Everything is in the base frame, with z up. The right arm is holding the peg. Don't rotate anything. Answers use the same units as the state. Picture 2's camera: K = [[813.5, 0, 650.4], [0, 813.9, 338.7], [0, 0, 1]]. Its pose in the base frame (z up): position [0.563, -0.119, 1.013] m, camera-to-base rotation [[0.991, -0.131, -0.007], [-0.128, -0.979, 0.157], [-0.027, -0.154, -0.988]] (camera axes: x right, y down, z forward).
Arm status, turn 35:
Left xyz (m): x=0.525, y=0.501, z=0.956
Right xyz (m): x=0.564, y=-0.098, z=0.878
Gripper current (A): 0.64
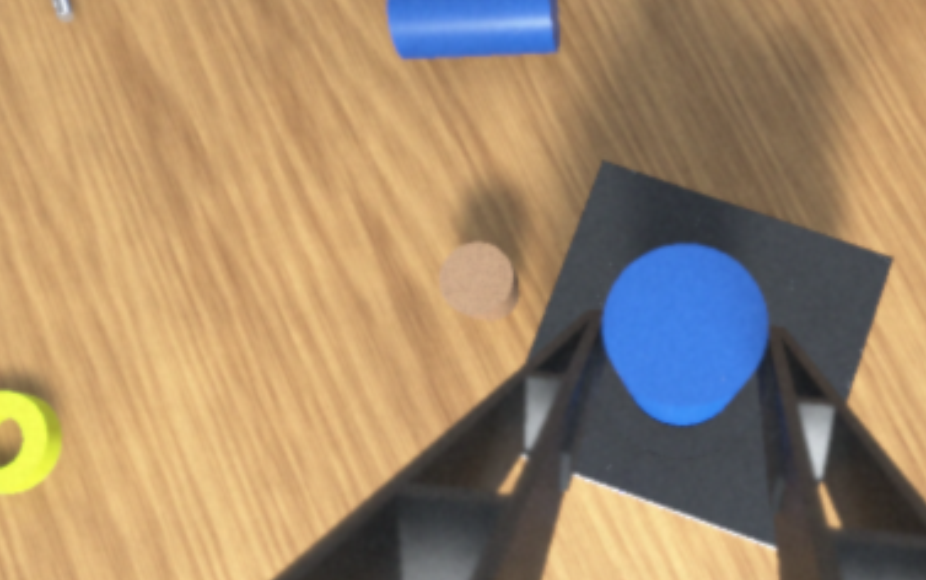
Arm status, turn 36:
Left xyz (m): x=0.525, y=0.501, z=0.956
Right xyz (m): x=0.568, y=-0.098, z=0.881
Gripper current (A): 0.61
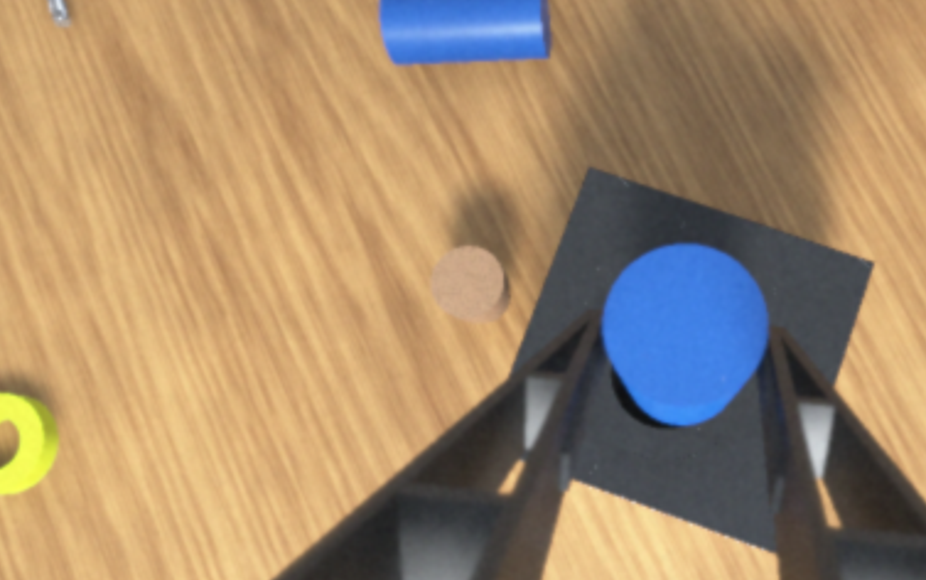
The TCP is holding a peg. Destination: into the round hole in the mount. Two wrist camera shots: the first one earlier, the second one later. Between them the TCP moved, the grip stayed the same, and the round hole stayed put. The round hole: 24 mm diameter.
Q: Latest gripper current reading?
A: 0.61 A
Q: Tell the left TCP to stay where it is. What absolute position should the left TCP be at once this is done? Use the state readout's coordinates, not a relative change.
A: x=0.525, y=0.501, z=0.956
